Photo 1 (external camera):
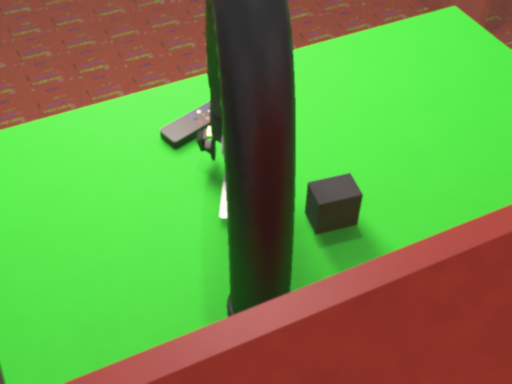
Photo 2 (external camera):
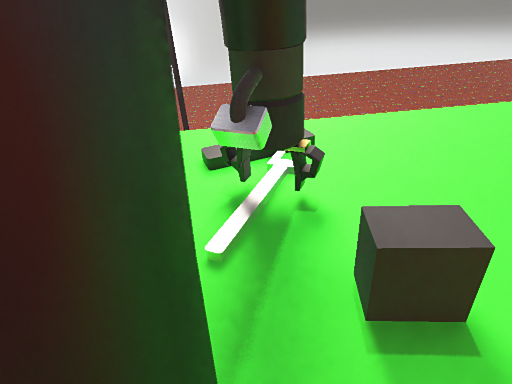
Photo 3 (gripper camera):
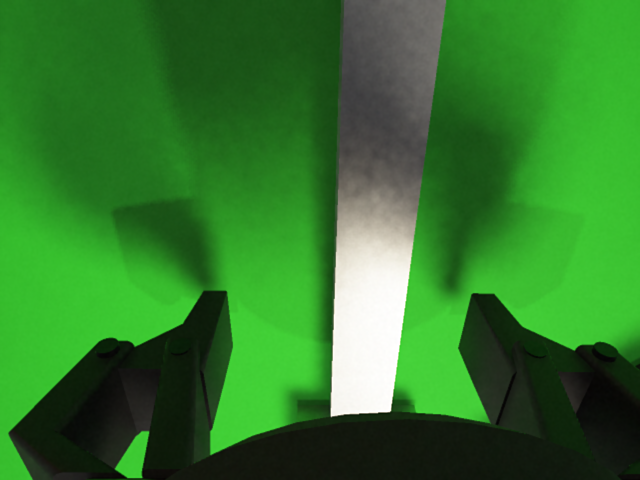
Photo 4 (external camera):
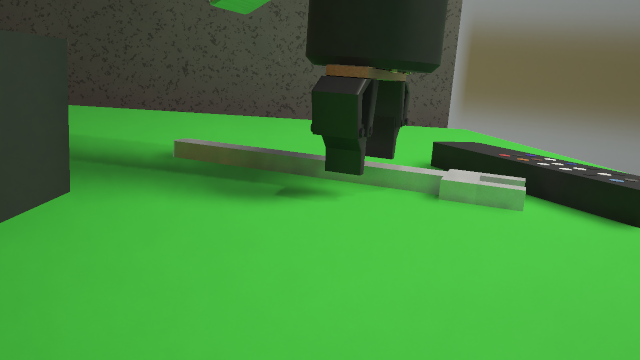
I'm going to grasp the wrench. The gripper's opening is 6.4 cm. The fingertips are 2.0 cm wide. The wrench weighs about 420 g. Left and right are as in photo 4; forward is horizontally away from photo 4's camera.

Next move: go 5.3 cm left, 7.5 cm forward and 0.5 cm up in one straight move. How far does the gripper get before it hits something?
All the way
